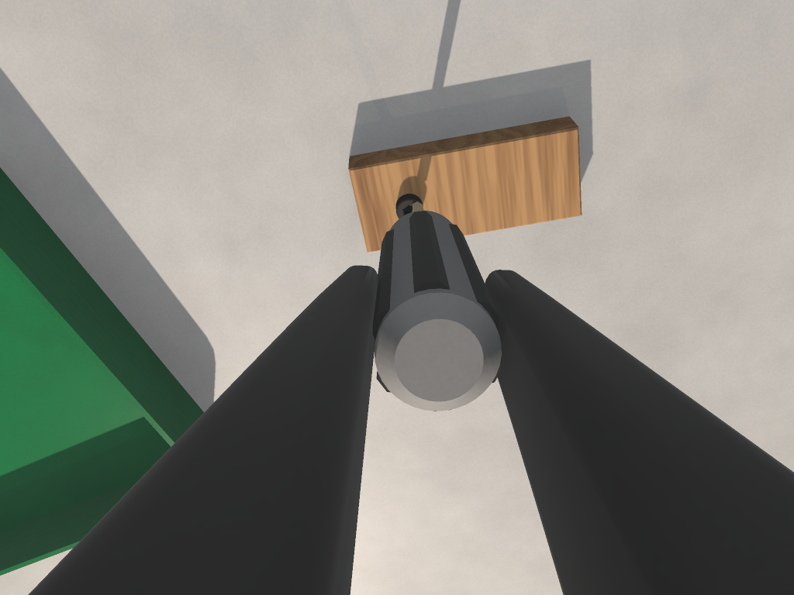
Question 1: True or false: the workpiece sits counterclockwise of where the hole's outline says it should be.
False.

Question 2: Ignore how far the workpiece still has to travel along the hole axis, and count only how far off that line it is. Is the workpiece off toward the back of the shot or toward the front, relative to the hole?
Toward the front

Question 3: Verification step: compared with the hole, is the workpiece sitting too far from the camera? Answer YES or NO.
NO

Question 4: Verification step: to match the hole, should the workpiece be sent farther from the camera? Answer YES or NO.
YES

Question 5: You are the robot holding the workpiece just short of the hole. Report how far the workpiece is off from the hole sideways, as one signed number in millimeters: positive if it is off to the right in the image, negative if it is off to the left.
+2.7 mm

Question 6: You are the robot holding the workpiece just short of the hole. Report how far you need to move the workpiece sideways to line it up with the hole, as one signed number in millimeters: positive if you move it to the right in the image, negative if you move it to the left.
-2.7 mm

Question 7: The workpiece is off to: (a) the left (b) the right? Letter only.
b

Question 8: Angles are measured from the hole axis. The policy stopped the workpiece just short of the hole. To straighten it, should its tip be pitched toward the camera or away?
Its tip should be pitched toward the camera.
